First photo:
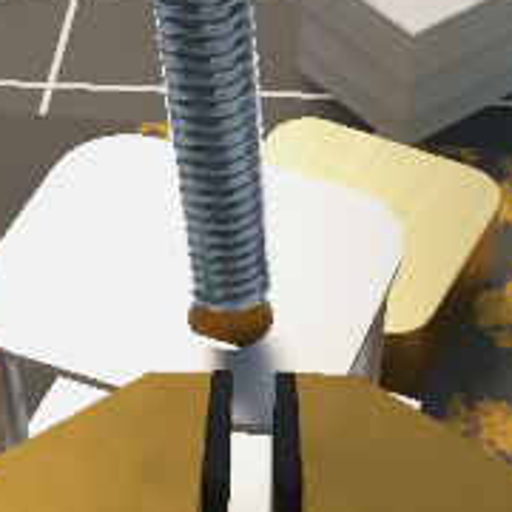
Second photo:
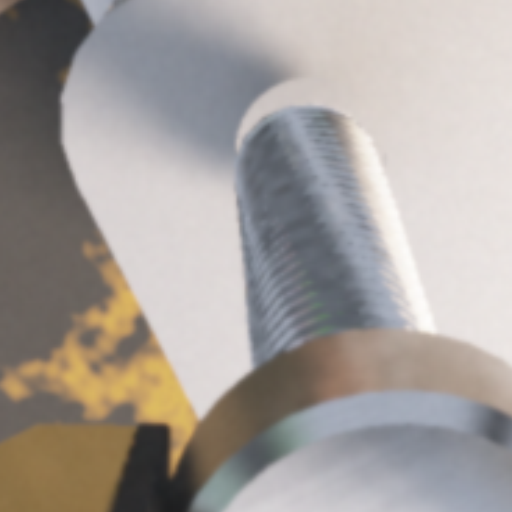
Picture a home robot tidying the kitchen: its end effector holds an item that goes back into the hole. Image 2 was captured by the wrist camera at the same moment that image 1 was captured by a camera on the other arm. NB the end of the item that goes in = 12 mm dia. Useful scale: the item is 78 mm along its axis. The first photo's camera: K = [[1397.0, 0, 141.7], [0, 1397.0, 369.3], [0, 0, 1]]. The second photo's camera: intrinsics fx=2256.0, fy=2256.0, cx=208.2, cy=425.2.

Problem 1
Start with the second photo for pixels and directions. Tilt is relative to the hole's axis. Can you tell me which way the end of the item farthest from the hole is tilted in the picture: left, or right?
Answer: Right
